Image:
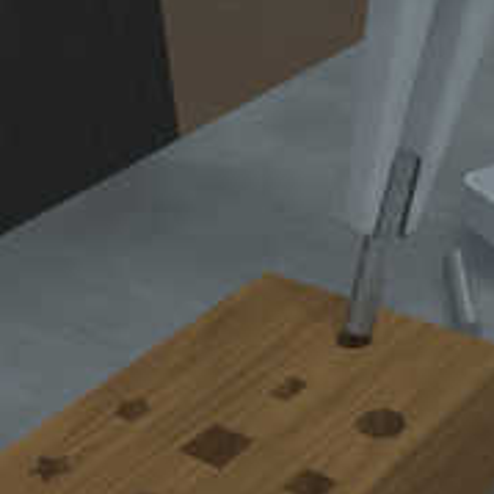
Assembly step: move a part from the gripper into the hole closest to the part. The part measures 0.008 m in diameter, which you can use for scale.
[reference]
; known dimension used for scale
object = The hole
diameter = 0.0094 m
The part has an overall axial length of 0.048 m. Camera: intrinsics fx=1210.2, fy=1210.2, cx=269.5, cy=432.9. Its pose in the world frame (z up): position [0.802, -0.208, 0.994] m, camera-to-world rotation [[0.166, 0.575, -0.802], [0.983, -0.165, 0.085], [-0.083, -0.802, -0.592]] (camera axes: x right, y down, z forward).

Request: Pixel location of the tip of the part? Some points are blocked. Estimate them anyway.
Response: (358, 329)
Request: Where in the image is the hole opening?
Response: (353, 337)
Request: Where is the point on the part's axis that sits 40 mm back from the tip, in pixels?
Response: (394, 183)
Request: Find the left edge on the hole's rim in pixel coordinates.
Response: (335, 338)
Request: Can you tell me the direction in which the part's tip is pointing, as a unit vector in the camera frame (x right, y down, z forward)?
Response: [-0.19, 0.87, 0.45]
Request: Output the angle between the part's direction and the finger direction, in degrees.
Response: 0 deg
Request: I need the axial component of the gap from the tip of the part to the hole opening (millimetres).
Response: 3 mm
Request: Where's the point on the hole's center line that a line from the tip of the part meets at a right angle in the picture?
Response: (353, 327)
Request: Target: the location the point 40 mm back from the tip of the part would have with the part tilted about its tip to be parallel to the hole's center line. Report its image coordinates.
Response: (351, 189)
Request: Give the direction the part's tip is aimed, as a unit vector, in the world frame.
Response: [0.11, -0.29, -0.95]
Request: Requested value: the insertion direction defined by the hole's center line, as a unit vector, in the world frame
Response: [0.00, 0.00, -1.00]
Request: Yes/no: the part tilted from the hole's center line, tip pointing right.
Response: no
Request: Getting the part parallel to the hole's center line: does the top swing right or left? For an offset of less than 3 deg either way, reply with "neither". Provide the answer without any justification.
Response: left
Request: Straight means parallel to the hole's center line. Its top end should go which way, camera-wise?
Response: Toward the camera.
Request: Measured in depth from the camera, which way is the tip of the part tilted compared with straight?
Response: Toward the camera
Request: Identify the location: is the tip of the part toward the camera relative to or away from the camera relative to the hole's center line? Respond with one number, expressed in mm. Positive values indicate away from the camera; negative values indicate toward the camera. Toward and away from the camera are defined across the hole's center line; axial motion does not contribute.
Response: -1
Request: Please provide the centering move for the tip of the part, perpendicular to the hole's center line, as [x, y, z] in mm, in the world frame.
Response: [-1.4, -1.1, 0.0]
